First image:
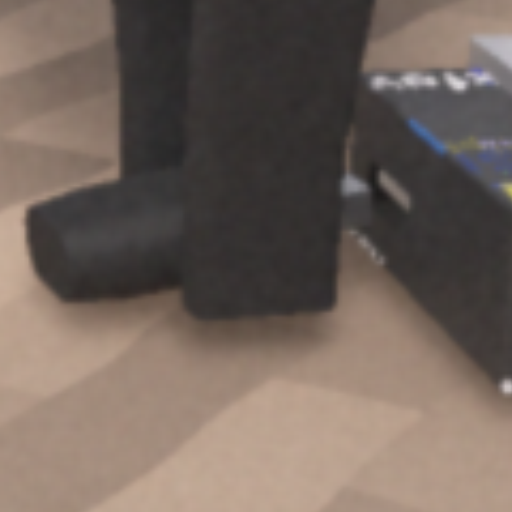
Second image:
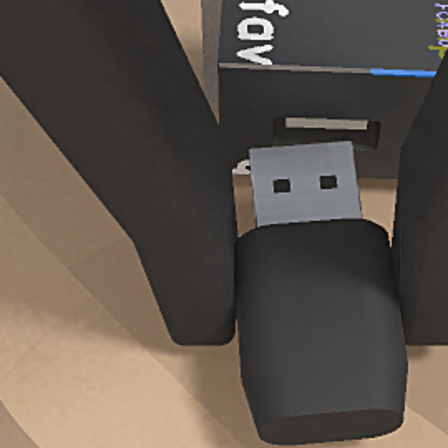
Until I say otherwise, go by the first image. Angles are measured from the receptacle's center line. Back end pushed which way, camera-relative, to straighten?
Away from the camera.
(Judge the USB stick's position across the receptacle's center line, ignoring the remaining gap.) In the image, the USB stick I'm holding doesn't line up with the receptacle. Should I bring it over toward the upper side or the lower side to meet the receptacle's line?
lower
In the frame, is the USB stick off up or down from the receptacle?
up
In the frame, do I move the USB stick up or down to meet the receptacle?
down
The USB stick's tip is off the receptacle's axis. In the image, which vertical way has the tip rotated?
Up
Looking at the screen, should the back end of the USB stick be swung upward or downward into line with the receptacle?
upward
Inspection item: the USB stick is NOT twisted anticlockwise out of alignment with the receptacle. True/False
False
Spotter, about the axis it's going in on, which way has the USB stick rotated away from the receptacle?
Counterclockwise
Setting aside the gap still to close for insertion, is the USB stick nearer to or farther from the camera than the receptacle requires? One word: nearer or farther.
farther
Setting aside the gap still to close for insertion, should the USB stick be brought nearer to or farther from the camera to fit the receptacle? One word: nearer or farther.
nearer
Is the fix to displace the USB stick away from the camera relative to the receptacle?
No
